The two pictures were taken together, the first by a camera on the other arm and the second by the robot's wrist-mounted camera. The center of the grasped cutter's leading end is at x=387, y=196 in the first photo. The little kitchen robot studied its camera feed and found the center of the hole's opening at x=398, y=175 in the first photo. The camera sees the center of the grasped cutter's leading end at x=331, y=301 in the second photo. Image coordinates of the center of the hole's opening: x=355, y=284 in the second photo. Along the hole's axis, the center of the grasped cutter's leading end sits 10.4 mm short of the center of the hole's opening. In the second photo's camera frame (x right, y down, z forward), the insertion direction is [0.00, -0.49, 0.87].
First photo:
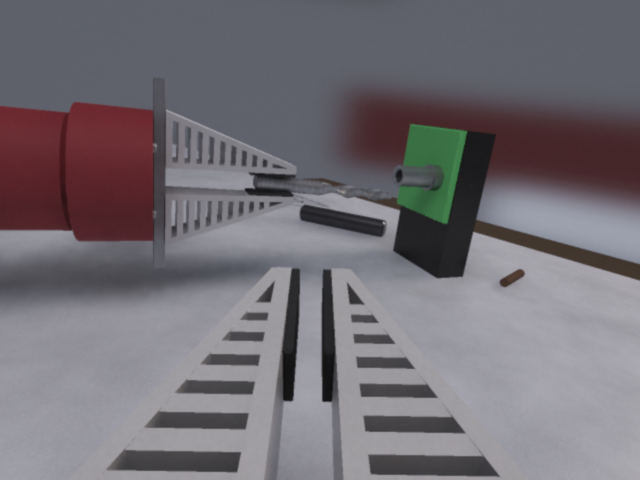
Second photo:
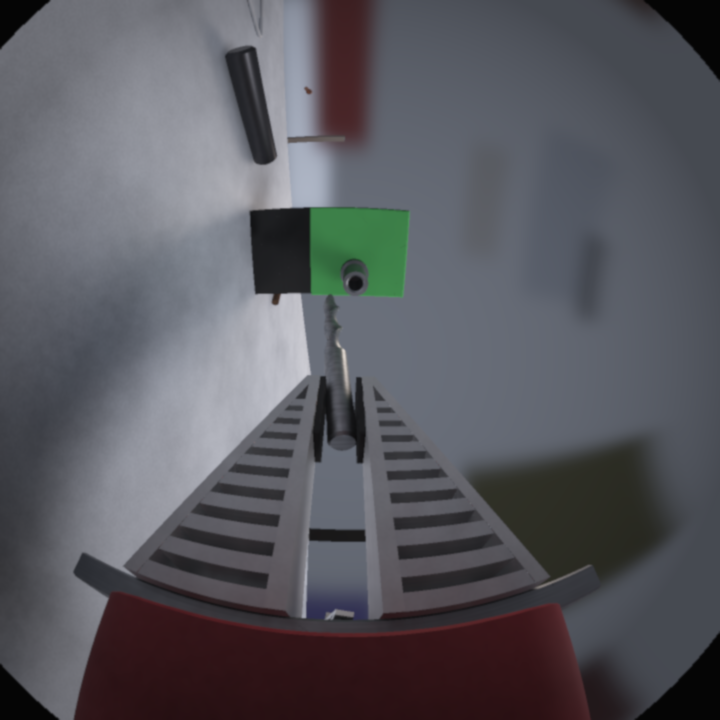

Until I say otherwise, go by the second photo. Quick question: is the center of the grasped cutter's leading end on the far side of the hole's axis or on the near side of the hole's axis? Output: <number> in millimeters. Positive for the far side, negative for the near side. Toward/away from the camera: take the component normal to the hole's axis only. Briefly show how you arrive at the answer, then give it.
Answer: The second photo: leading end at x=331, y=301, hole at x=355, y=284
The first photo: leading end at x=387, y=196, hole at x=398, y=175
Let g be the gap along the axis, d the offset away from the second photo's camera, and s the offset to the right in the second photo
s ≈ -13.4 mm
In the second photo it looks 7.9 mm out along the axis: 0.26 g + 0.95 d + 0.15 s = 7.9
In the first photo it looks 5.7 mm out along the axis: 0.83 g - 0.55 d - 0.09 s = 5.7
Solving: g = 10.4 mm, d = 7.6 mm
Answer: 7.6
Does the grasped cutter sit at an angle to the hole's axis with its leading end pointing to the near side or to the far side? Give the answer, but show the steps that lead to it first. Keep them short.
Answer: Leading end at x=331, y=301
50 mm back along its center line: x=335, y=350
If it were straight, that would be at x=324, y=340
The difference has a component of 9.4 px to the far side
At about 2.23 px/mm, that's 9.4 / 2.23 = 4.2 mm
Its back end leans asin(4.2 / 50) = 5° that way, so its leading end points to the near side
Answer: near side
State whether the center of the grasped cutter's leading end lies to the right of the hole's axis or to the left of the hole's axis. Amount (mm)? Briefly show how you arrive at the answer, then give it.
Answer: Leading end at x=331, y=301, hole at x=355, y=284
Gap along the axis ≈ 10.4 mm
Pushed straight in, it lands at x=332, y=295
Its miss has a component of 23.0 px left
Scale that way ≈ 1.72 px/mm
Offset = 23.0 / 1.72 = 13.4 mm
Answer: left, 13.4 mm
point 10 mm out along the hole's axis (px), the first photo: x=386, y=175
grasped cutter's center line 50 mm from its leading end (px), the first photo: x=325, y=189
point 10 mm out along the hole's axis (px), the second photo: x=356, y=288
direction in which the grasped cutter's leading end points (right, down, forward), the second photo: [-0.08, -0.56, 0.82]
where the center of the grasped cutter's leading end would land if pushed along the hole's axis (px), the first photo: x=400, y=196
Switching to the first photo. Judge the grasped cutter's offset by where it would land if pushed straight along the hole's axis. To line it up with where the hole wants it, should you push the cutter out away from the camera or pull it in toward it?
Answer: Push out
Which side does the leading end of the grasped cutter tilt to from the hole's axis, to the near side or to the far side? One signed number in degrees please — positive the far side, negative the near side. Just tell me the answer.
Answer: 6
